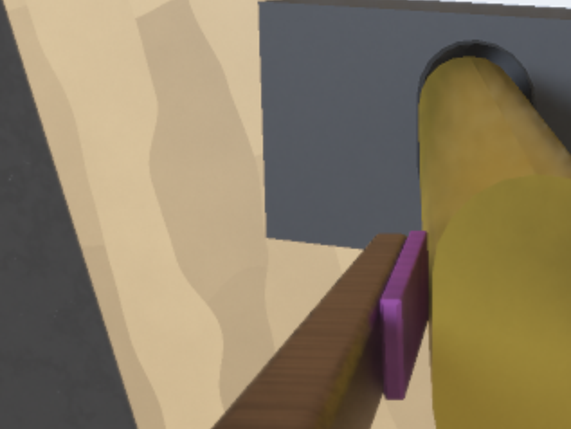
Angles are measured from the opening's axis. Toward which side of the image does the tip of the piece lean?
Left
